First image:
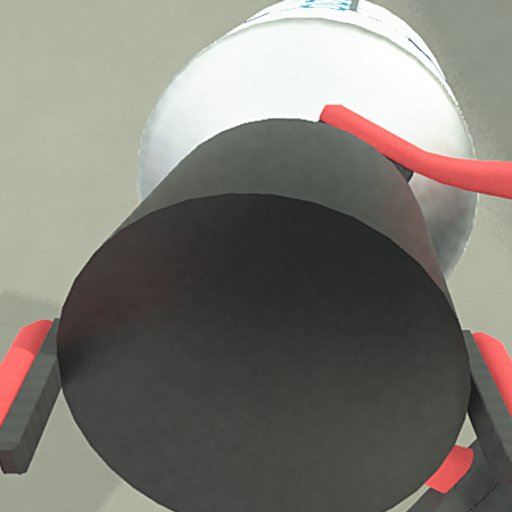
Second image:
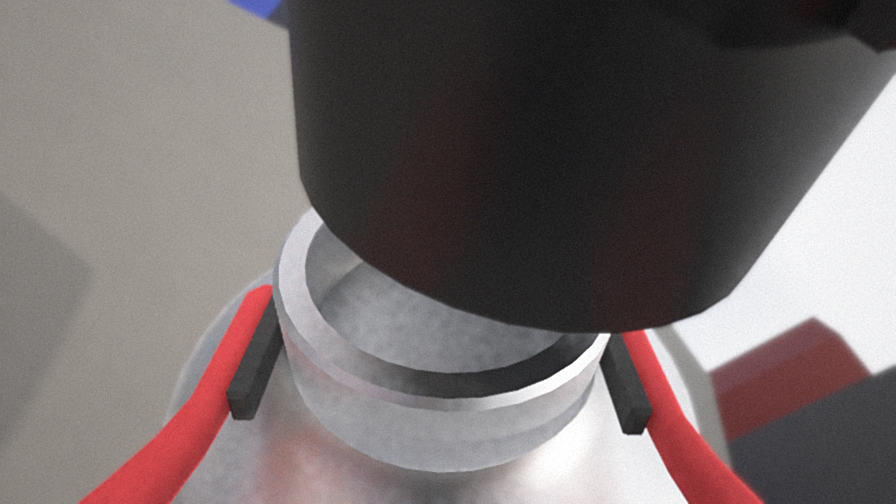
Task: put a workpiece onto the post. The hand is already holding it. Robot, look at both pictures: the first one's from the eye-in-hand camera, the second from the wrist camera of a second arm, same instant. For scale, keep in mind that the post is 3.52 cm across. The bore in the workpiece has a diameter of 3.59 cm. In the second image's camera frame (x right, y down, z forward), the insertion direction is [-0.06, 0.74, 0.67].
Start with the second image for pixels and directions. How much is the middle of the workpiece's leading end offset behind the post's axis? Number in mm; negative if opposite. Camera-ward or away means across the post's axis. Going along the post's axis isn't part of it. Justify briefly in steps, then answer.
The second image: leading end at x=526, y=161, post at x=448, y=255
The first image: leading end at x=285, y=259, post at x=284, y=262
Let g be the gap along the axis, d the offset away from the second image's camera, and s the offset to the right in the second image
s ≈ 6.3 mm
In the second image it looks 9.2 mm out along the axis: 0.74 g + 0.67 d - 0.05 s = 9.2
In the first image it looks 0.0 mm across the axis (right is positive): -0.95 d + 0.32 s = 0.0
Solving: g = 10.9 mm, d = 2.1 mm
=> 2.1
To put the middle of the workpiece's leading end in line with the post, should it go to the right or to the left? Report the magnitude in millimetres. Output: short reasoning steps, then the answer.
Leading end at x=526, y=161, post at x=448, y=255
Gap along the axis ≈ 10.9 mm
Pushed straight on, it lands at x=509, y=249
Its miss has a component of 60.7 px to the right
Scale that way ≈ 9.57 px/mm
Offset = 60.7 / 9.57 = 6.3 mm
=> Left, 6.3 mm
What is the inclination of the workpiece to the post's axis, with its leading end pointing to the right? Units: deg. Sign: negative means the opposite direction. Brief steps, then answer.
Leading end at x=526, y=161
10 mm back along its center line: x=555, y=53
If it were straight, that would be at x=546, y=51
The difference has a component of 9.7 px to the right
At about 12.79 px/mm, that's 9.7 / 12.79 = 0.8 mm
Its back end leans asin(0.8 / 10) = 5° that way, so its leading end points to the left
=> -5
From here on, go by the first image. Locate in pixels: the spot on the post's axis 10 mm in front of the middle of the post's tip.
x=276, y=293
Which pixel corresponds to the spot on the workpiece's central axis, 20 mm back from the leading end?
x=269, y=330
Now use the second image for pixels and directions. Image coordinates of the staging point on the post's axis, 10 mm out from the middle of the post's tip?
x=454, y=173
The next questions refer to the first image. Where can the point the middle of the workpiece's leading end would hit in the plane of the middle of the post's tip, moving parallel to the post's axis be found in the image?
x=294, y=227
